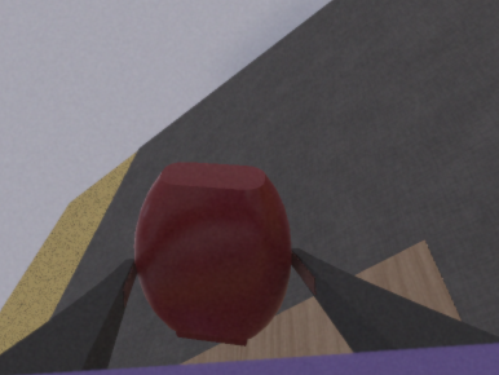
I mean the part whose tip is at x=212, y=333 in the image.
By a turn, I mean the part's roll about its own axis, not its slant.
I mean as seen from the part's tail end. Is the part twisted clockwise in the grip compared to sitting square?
yes
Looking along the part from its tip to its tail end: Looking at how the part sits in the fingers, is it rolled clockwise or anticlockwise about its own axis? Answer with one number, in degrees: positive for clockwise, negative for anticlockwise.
-13
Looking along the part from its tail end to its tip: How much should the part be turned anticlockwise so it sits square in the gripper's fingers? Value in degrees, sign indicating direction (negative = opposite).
13
